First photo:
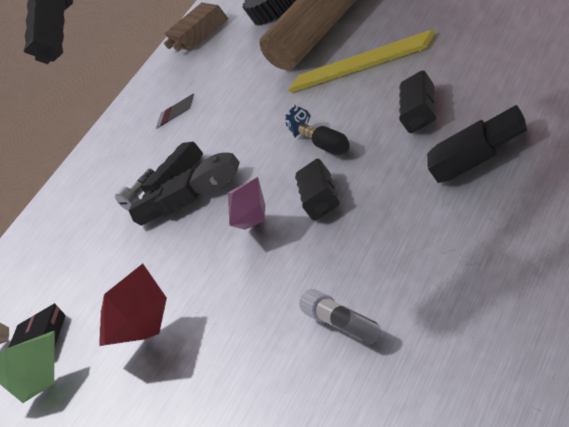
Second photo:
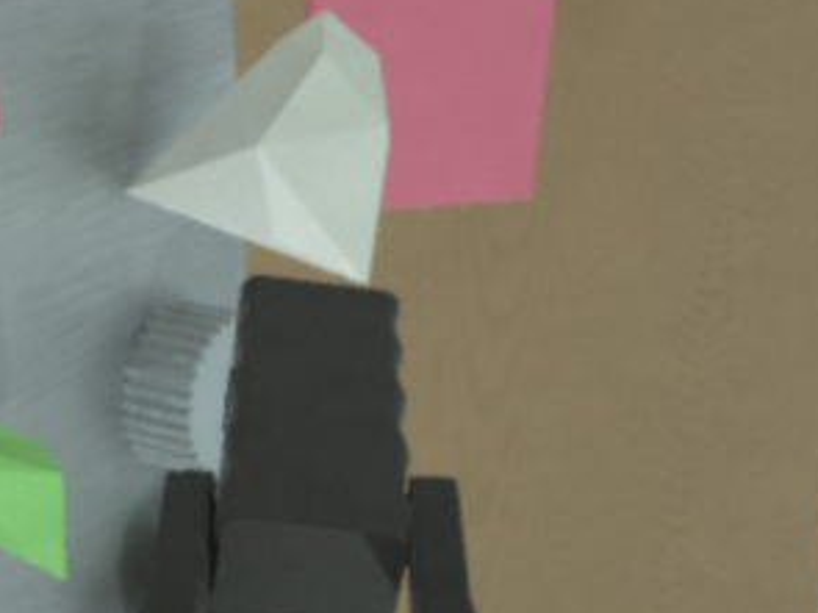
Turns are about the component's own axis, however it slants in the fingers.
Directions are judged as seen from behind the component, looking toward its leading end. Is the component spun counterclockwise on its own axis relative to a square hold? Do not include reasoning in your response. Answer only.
No
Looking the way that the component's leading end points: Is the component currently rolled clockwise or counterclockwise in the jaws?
Clockwise
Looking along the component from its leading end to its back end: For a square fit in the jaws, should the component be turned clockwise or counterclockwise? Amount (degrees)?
Clockwise, 7°
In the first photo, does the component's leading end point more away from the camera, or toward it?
Toward
